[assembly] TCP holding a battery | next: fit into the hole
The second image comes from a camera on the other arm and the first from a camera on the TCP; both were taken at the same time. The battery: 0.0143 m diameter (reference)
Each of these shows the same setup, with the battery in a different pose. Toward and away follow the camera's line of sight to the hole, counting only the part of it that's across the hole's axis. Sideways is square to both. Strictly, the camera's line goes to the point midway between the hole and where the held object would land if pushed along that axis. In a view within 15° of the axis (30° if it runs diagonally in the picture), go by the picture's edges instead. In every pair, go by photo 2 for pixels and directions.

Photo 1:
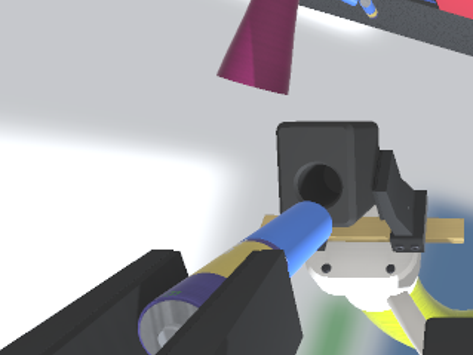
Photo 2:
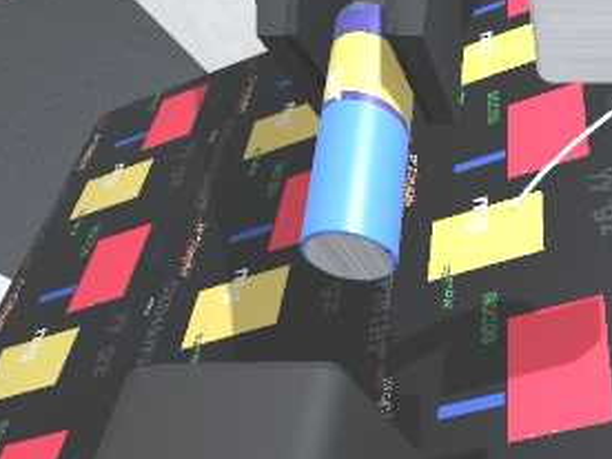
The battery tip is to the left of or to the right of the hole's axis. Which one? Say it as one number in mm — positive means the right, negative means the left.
2

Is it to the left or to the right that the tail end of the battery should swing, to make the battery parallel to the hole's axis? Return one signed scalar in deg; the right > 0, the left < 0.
4

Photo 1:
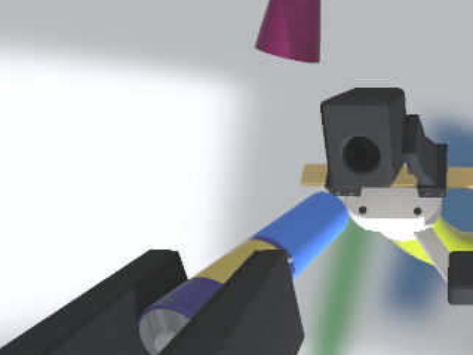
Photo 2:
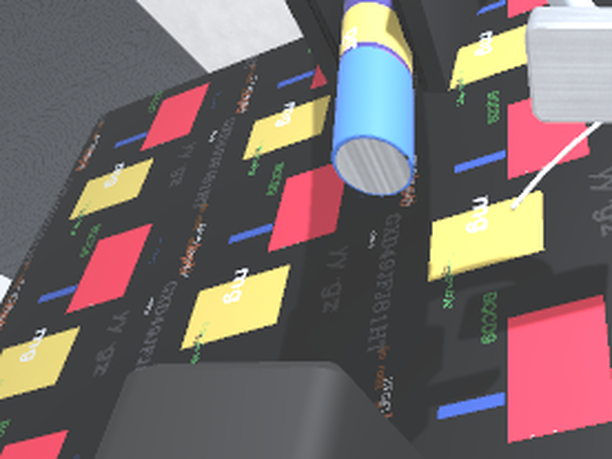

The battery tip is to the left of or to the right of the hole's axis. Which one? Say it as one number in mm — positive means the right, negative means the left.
3

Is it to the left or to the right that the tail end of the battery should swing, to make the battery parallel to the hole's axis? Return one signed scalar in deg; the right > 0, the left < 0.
6

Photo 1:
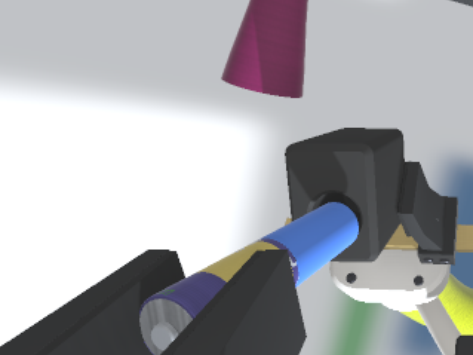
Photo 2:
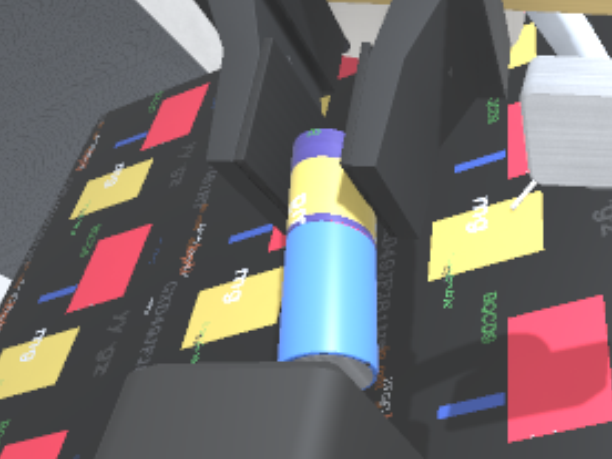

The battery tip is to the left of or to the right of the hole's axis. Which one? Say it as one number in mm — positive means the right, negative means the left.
3

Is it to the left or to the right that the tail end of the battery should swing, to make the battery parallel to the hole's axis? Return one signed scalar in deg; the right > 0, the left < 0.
8

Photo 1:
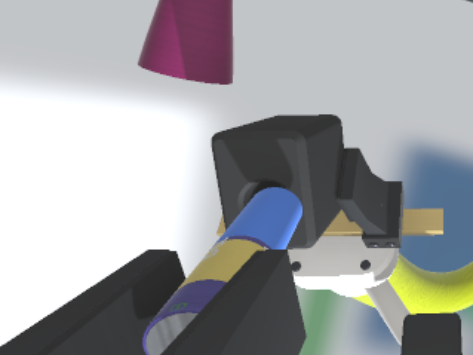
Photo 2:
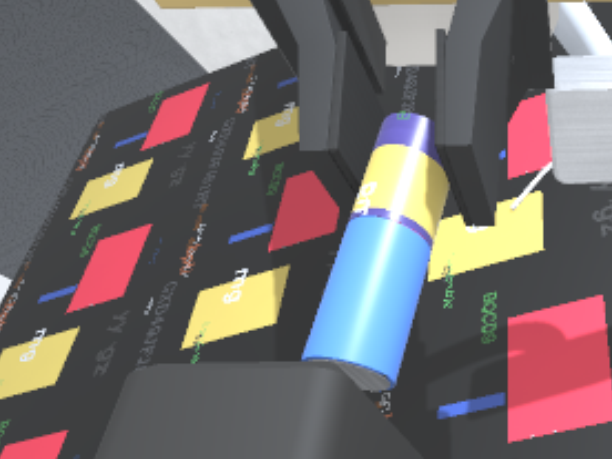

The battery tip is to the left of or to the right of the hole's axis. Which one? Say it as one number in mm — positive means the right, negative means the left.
5

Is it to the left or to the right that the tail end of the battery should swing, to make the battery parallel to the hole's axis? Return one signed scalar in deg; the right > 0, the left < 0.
-5
